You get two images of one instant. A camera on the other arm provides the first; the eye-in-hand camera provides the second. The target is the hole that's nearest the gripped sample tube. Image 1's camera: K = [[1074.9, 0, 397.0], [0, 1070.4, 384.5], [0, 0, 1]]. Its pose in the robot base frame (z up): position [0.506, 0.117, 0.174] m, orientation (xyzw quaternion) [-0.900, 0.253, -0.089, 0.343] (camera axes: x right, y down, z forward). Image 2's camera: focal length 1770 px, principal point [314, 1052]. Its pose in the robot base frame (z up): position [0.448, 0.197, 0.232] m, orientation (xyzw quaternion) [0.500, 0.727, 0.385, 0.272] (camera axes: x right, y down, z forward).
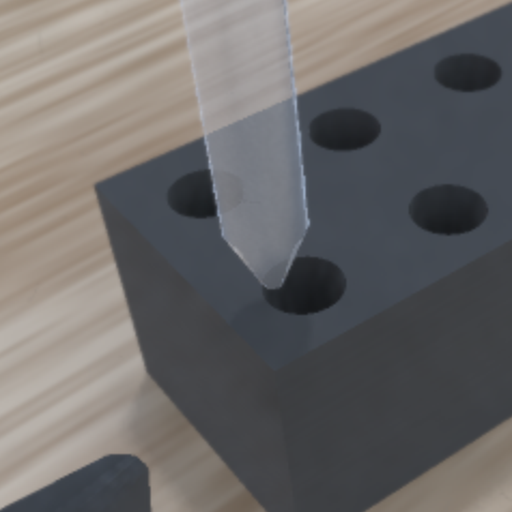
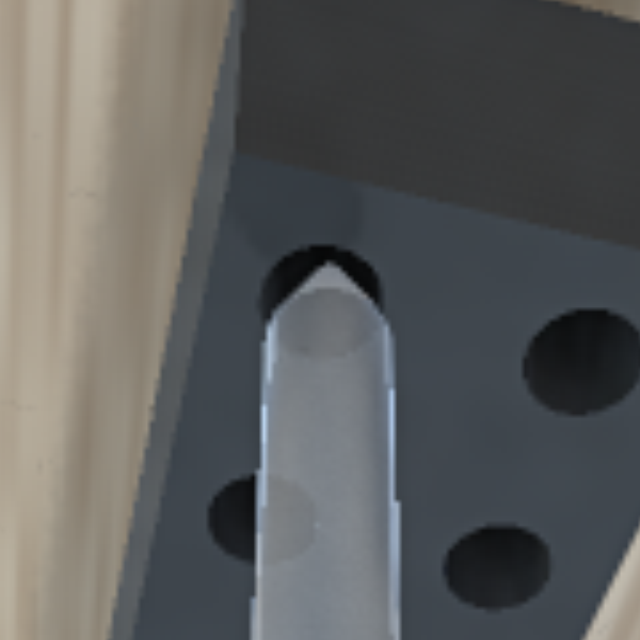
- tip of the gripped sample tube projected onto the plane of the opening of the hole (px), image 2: [329, 253]
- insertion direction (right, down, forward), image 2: [0.01, -0.83, 0.56]
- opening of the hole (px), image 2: [322, 304]
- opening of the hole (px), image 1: [303, 284]
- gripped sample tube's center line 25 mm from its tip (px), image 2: [328, 425]

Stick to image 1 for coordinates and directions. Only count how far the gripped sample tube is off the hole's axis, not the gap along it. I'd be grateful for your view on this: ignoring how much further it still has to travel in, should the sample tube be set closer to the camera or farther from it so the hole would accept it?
farther
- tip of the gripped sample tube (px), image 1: [272, 282]
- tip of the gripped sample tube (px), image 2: [329, 278]
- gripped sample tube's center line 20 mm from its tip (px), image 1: [258, 182]
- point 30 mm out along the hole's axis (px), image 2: [319, 477]
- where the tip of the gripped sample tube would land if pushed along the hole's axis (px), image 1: [275, 303]

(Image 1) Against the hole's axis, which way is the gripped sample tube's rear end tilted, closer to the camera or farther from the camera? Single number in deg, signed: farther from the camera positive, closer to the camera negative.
0.0
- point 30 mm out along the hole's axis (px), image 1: [287, 134]

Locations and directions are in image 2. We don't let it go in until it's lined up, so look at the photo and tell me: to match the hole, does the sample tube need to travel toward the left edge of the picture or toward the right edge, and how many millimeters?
Toward the left edge, 0.8 mm
